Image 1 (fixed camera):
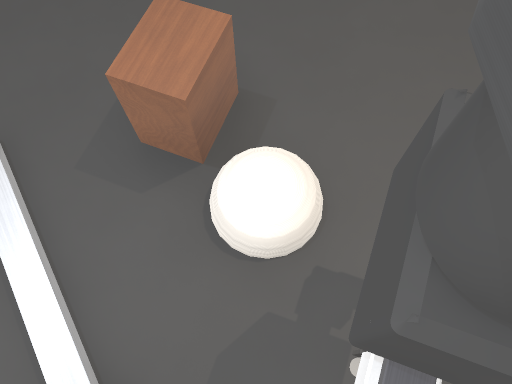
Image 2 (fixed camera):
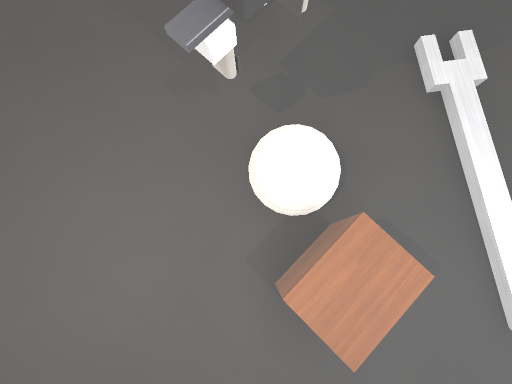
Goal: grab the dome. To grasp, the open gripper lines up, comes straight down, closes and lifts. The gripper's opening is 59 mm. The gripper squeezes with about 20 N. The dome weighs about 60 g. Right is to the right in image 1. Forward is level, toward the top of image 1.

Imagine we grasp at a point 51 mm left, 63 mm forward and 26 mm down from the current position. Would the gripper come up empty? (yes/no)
yes
